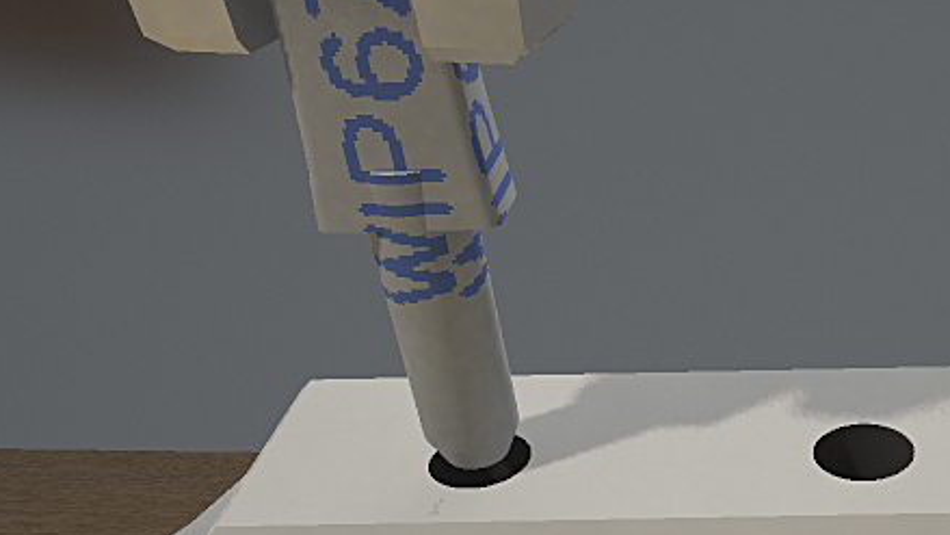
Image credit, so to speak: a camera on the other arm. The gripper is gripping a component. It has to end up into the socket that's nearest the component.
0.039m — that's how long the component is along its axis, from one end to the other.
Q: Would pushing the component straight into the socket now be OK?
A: Yes. It's lined up and straight, so guide it straight in.
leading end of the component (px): (478, 451)
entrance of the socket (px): (480, 459)
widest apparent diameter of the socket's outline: 104 px
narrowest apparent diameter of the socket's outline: 55 px
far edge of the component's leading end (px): (474, 436)
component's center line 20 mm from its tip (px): (396, 116)
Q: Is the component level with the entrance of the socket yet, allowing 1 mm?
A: yes
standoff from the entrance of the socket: 0.5 mm
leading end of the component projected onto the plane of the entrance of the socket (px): (480, 459)
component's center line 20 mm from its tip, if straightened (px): (396, 116)
